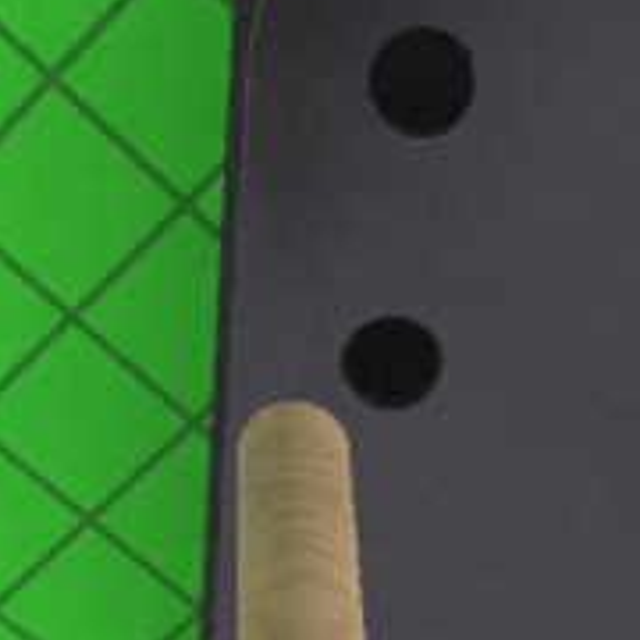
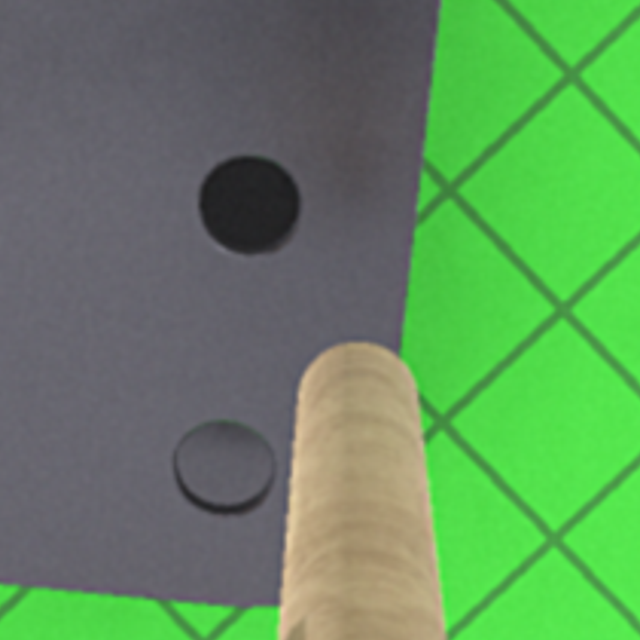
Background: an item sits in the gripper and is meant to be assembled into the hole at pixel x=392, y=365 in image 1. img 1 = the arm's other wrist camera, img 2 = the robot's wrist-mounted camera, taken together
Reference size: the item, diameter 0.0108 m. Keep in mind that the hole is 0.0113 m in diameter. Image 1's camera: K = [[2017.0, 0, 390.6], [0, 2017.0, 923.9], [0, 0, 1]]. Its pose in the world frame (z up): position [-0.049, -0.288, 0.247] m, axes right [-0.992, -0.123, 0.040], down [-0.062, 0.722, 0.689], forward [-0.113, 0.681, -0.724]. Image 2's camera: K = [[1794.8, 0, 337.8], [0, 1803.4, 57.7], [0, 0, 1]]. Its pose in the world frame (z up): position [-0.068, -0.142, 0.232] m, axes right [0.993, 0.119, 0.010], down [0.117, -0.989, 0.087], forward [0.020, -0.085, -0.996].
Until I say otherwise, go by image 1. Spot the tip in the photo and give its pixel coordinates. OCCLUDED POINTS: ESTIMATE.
(293, 445)
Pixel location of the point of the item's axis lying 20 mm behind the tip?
(297, 549)
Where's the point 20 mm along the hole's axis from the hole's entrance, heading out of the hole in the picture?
(401, 439)
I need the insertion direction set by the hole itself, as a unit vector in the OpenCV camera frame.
[-0.05, -0.61, 0.79]
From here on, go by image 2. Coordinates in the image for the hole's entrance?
(249, 206)
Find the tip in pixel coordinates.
(357, 394)
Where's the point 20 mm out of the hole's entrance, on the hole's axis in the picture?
(239, 260)
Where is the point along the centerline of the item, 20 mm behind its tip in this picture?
(359, 475)
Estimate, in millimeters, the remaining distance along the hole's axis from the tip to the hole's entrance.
37.1 mm
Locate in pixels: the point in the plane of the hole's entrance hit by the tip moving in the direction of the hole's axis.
(354, 271)
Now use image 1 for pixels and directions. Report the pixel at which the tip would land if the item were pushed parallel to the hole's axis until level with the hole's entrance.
(289, 304)
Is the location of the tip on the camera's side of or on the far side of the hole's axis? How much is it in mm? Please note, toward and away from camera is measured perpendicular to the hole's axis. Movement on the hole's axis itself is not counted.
8.1 mm to the camera's side
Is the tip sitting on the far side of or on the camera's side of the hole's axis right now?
camera's side
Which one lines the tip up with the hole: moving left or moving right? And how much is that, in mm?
11.1 mm right
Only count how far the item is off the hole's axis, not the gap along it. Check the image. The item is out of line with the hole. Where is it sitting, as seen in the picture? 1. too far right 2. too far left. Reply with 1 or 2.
2
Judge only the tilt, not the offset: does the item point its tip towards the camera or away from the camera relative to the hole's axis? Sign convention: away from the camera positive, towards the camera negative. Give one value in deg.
-3
